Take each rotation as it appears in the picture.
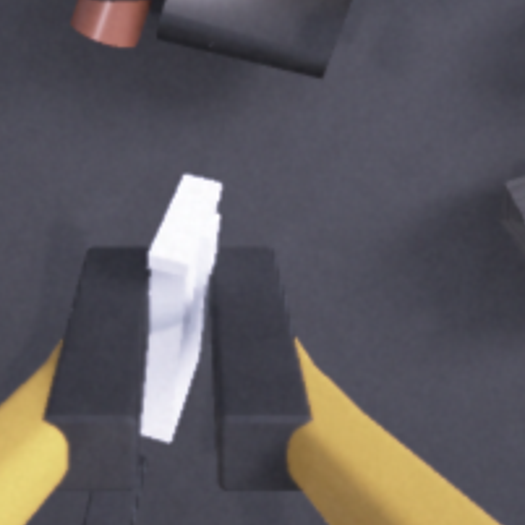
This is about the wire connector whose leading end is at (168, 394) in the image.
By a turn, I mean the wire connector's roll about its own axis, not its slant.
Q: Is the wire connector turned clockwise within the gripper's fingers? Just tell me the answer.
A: yes
